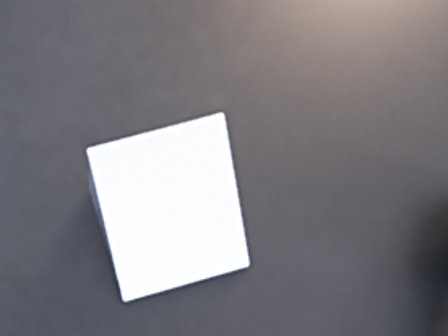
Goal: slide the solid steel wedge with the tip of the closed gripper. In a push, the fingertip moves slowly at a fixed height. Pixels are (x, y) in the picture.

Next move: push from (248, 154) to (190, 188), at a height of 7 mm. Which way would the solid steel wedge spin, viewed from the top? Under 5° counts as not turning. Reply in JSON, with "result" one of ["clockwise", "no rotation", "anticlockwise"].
{"result": "no rotation"}
